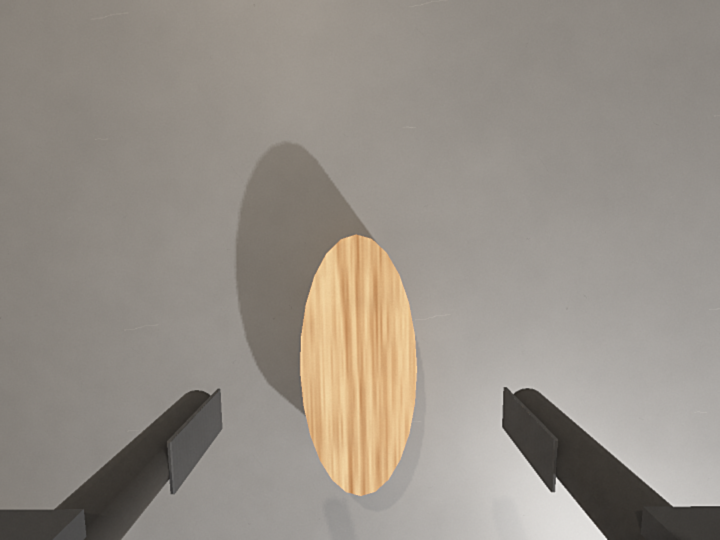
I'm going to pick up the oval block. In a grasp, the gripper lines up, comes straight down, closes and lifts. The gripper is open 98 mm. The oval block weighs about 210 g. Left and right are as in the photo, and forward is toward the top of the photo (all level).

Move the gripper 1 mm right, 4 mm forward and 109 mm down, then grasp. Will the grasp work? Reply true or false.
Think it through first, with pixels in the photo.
Open fingertips: [291, 320] and [435, 319]
Their height above the table: 12 mm
Way in: clear.
The fingers overlap it by 26 mm from their tips.
Width at the pads: 68 mm
Once gripped, the pads press on it head-on.
Weight: about 210 g
Center of mass: [358, 359], 25 mm horizontally from the middle of where it's gripped
The pads can hold that.
Answer: true

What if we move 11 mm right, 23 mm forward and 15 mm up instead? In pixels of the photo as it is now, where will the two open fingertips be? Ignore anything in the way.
[233, 360] and [563, 358]

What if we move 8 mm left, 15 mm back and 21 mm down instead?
[225, 417] and [460, 416]
